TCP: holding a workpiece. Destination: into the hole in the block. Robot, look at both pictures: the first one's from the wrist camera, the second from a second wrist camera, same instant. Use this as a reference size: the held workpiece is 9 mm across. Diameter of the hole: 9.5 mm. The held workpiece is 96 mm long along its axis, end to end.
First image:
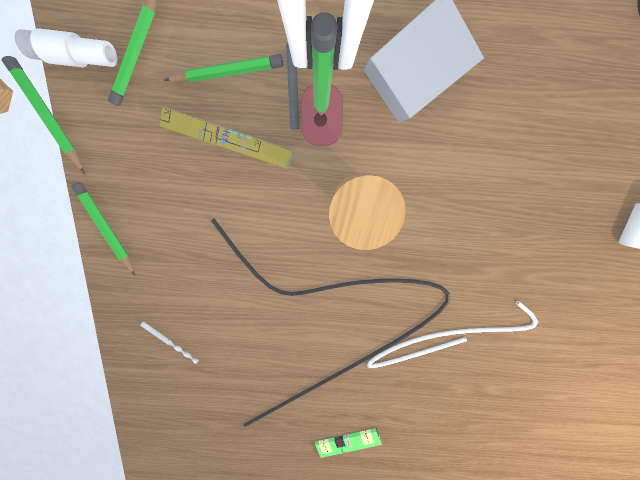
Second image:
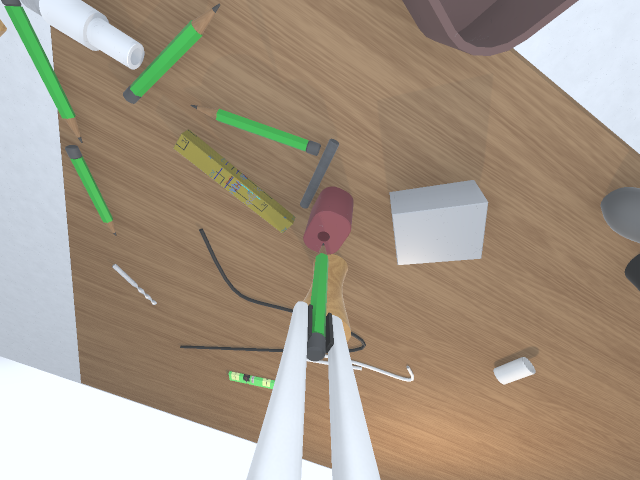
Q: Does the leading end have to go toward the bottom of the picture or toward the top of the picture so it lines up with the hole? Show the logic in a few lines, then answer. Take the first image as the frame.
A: Leading end at (321, 115), hole at (320, 119)
Gap along the axis ≈ 9.7 mm
Pushed straight in, it lands at (321, 116)
Its miss has a component of 2.6 px toward the top of the picture
Scale that way ≈ 1.53 px/mm
Offset = 2.6 / 1.53 = 1.7 mm
=> down
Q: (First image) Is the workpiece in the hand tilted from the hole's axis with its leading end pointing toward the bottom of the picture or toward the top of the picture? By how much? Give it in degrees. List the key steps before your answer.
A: Leading end at (321, 115)
50 mm back along its center line: (322, 83)
If it were straight, that would be at (321, 104)
The difference has a component of 21.2 px toward the top of the picture
At about 2.21 px/mm, that's 21.2 / 2.21 = 9.6 mm
Its back end leans asin(9.6 / 50) = 11° that way, so its leading end points toward the bottom of the picture
=> down, 11°
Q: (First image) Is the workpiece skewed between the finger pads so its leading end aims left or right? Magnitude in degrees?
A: 0°
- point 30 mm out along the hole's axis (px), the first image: (320, 114)
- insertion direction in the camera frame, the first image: [0.01, -0.31, 0.95]
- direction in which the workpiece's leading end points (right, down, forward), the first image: [0.00, -0.12, 0.99]
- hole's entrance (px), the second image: (323, 236)
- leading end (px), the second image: (323, 243)
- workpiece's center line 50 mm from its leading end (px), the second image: (319, 287)
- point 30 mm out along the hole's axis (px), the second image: (317, 263)
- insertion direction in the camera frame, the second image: [0.15, -0.62, 0.77]
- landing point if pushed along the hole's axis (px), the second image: (325, 235)
